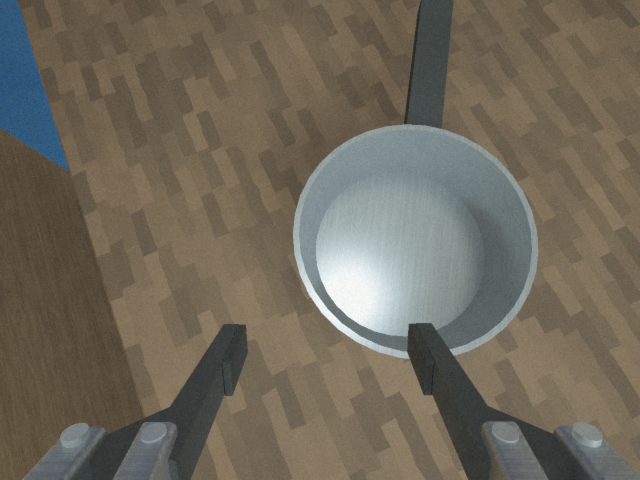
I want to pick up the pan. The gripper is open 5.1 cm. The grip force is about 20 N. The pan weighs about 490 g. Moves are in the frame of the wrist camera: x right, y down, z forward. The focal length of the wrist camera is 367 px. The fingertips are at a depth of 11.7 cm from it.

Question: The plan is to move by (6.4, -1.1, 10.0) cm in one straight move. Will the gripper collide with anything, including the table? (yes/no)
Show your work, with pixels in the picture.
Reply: Path of the gripper's tip: (327, 338) to (431, 274)
Height above the table: 13.2 cm to 3.6 cm
Nothing is in the way.
Answer: no

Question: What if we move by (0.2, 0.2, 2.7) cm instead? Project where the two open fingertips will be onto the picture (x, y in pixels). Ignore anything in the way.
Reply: (266, 325) and (396, 324)

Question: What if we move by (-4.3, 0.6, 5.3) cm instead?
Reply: (177, 319) and (287, 318)
